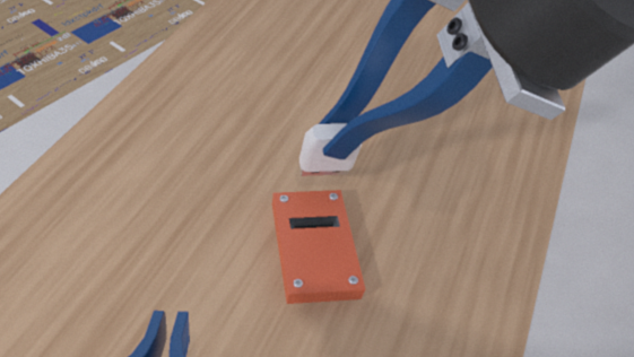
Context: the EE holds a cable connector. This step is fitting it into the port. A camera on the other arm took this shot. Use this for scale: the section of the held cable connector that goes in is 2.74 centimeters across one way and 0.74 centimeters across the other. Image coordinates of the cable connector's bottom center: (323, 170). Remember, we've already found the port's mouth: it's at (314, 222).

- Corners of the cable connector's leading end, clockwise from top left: (299, 165), (345, 164), (348, 174), (300, 176)
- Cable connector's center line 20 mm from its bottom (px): (330, 148)
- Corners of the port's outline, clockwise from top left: (288, 217), (337, 215), (340, 226), (290, 229)
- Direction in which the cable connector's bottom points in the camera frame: [-0.07, 0.41, 0.91]

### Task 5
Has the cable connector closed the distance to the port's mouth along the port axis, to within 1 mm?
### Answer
No
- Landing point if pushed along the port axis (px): (321, 181)
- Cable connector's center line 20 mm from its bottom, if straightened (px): (329, 144)

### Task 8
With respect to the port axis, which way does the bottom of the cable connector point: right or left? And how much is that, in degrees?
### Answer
Left, 3.2°

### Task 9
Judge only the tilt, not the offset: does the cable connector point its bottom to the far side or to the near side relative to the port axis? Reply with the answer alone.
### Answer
Far side

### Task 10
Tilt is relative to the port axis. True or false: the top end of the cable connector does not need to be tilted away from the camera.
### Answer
False

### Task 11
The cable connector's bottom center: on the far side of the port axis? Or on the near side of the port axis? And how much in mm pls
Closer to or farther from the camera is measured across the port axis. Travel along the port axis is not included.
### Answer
Far side, 31 mm

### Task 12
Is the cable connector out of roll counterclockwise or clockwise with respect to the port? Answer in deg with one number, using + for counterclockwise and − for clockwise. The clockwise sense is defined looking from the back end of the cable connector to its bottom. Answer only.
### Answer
0.0

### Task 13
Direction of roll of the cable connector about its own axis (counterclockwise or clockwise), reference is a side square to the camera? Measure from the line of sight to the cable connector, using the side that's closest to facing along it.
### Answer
Counterclockwise
